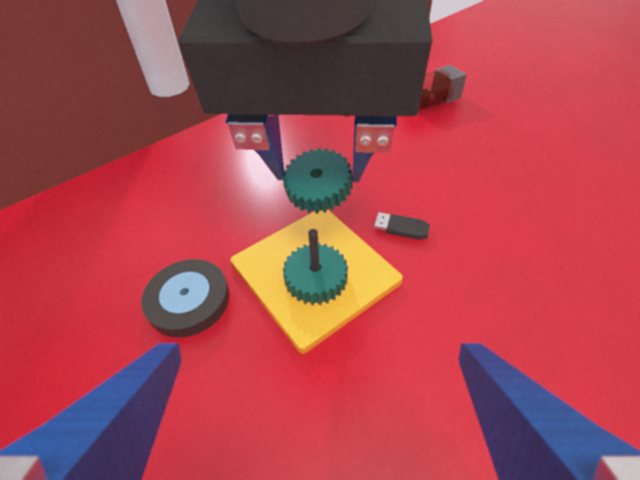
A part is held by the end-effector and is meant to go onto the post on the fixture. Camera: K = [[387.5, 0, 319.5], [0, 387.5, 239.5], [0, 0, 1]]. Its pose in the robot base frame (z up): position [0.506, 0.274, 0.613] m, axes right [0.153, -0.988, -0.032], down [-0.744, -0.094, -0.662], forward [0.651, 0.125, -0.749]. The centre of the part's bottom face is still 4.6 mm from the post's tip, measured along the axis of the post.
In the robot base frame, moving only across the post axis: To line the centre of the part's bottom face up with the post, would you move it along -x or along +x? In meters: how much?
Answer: 0.0333 m -x
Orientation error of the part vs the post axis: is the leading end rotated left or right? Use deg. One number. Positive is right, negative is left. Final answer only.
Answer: 7
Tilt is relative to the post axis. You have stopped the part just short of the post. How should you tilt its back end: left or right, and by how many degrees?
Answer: Right, 7°
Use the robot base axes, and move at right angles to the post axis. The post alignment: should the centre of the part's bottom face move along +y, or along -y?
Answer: -y
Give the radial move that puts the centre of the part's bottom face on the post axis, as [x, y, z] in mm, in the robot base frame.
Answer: [-33.3, -1.3, 0.0]
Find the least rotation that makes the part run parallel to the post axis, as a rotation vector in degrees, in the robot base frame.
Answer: [5, 10, 0]
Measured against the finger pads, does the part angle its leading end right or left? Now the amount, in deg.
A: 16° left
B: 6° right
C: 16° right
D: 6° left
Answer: B
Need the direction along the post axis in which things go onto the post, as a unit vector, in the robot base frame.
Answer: [0.00, 0.00, -1.00]
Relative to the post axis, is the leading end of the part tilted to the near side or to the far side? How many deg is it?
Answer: 9° to the far side
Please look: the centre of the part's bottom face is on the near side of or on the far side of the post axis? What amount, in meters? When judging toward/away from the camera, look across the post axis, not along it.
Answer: 0.0329 m to the far side
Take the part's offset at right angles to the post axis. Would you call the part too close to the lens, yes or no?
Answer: No
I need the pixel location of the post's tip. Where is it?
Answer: (312, 231)
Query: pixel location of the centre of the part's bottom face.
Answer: (319, 186)
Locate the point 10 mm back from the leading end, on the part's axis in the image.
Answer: (316, 175)
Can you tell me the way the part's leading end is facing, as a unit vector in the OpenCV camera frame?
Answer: [0.15, 0.52, 0.84]
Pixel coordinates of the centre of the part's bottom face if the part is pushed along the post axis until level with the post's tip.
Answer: (319, 192)
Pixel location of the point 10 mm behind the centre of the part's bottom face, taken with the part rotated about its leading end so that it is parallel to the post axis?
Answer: (318, 173)
